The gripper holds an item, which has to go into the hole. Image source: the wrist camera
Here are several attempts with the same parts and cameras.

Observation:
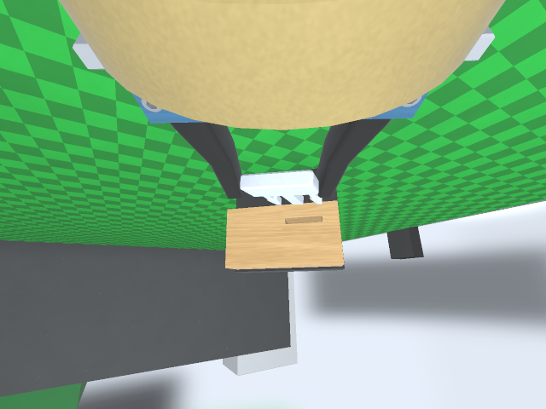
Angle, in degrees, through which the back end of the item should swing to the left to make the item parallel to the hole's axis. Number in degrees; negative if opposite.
-8.9
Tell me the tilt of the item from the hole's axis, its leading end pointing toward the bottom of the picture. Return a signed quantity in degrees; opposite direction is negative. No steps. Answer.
-4.2
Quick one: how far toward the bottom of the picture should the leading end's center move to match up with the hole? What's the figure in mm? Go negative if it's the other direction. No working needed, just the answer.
-4.0
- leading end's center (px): [298, 200]
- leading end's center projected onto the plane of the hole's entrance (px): [306, 224]
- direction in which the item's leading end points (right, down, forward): [0.35, 0.21, 0.91]

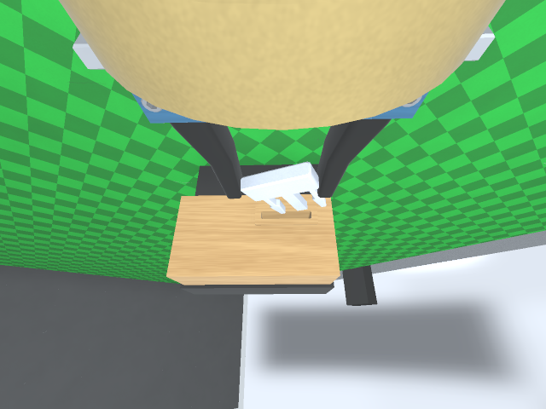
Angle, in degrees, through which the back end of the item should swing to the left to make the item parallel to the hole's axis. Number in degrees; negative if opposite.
-21.9
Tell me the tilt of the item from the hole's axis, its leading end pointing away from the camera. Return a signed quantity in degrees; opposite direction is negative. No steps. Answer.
9.6
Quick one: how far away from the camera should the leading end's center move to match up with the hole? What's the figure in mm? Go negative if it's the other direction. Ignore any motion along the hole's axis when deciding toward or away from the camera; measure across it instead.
-1.5
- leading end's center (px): [302, 206]
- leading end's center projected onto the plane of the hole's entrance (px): [301, 214]
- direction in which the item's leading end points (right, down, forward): [0.41, 0.32, 0.85]

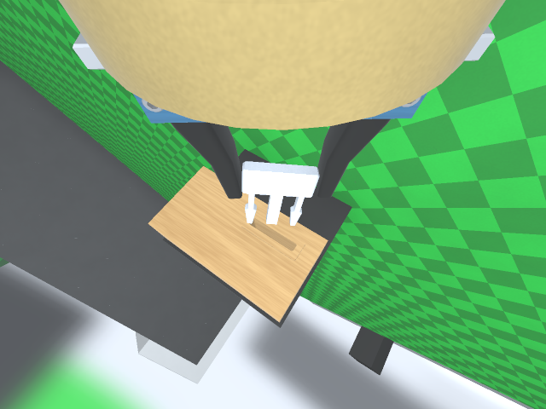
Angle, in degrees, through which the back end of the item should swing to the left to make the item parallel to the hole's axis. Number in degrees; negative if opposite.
8.5
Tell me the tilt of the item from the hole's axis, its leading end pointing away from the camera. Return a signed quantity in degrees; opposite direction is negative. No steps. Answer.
-10.3
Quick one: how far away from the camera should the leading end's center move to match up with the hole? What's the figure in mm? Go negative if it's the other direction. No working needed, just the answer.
-4.9
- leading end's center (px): [271, 221]
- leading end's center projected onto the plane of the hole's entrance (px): [271, 226]
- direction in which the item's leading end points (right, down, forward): [-0.11, 0.61, 0.79]

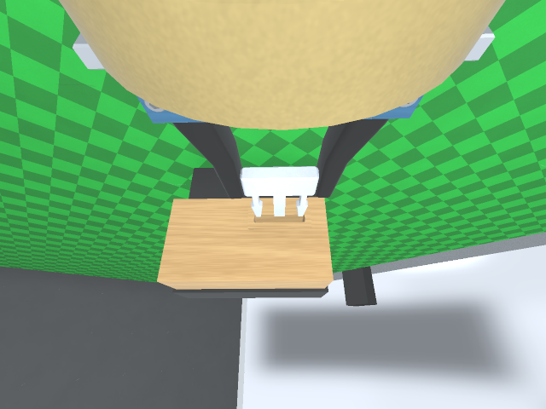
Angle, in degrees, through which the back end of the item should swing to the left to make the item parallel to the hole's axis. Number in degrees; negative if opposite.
0.0
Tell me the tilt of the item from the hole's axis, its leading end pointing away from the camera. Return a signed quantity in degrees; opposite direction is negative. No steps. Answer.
0.0
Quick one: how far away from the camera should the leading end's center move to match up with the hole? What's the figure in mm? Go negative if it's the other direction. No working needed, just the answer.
0.0
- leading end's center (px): [279, 213]
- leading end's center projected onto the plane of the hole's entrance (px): [279, 218]
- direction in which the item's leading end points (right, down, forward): [0.02, 0.45, 0.89]
